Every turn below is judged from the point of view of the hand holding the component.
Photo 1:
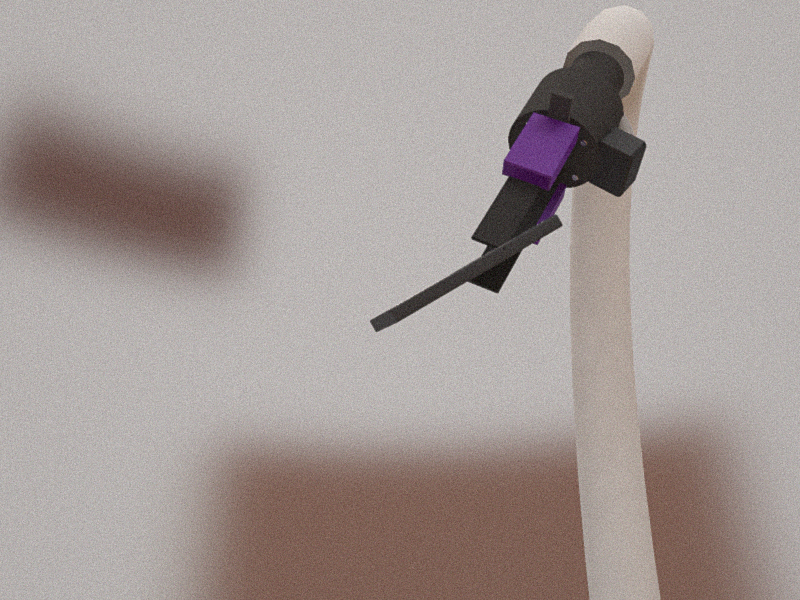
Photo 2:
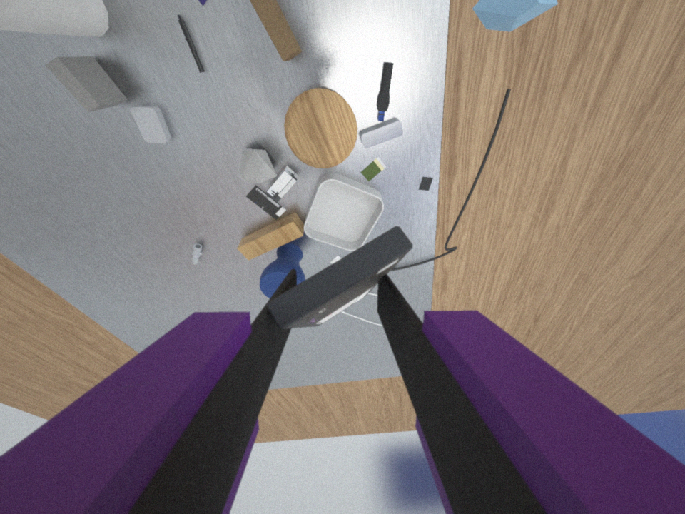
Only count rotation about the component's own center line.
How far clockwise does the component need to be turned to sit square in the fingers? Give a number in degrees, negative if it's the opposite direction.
32
